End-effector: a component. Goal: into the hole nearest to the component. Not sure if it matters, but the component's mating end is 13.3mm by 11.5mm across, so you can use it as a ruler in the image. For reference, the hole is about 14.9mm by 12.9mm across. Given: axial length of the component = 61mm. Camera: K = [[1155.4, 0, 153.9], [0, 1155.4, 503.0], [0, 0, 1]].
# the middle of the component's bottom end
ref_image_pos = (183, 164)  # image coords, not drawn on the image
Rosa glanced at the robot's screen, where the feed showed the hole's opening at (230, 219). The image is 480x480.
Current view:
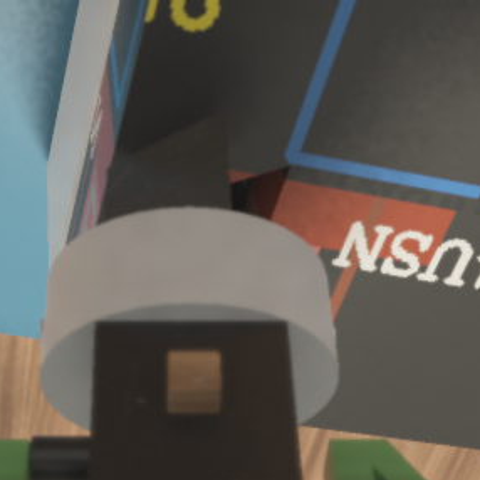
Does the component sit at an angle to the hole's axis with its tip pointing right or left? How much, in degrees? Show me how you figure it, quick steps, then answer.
Tip at (183, 164)
30 mm back along its center line: (189, 388)
If it were straight, that would be at (216, 357)
The difference has a component of 33.1 px left
At about 11.94 px/mm, that's 33.1 / 11.94 = 2.8 mm
Its back end leans asin(2.8 / 30) = 5° that way, so its tip points right
Answer: Right, 5°
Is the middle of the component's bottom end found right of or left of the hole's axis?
Left
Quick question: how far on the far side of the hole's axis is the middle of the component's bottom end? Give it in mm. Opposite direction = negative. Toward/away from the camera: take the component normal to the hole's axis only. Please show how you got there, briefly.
Tip at (183, 164), hole at (230, 219)
Gap along the axis ≈ 2.2 mm
Pushed straight in, it lands at (181, 152)
Its miss has a component of 75.3 px towards the camera
Scale that way ≈ 8.34 px/mm
Offset = 75.3 / 8.34 = 9.0 mm
Answer: -9.0
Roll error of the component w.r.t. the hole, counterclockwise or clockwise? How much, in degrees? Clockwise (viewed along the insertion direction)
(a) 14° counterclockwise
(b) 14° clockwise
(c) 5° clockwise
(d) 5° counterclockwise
a
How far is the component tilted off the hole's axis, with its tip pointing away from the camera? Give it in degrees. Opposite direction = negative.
-6
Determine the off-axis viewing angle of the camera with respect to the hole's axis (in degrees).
34°
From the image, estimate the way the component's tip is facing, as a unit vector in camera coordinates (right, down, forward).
[0.00, -0.81, 0.59]
